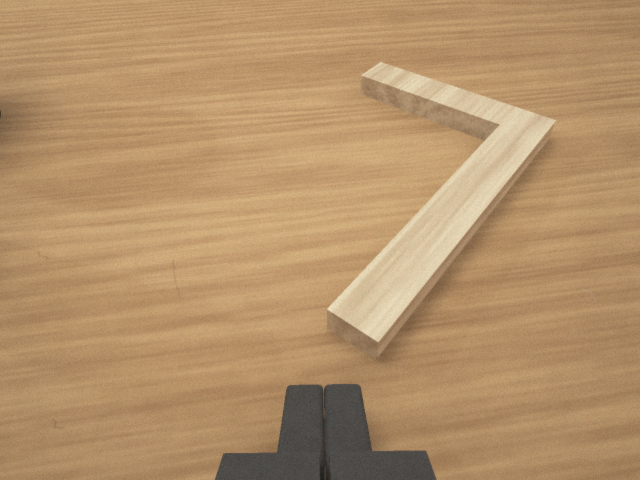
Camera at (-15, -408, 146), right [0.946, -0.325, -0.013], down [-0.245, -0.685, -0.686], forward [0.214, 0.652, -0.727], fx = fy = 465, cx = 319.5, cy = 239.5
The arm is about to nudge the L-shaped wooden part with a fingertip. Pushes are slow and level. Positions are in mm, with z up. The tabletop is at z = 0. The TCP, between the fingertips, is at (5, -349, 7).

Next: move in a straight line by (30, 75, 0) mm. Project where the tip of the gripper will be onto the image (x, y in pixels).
(332, 218)

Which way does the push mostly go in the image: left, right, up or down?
up

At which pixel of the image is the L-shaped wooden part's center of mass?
(449, 163)

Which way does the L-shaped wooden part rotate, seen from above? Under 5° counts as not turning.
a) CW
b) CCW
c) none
a
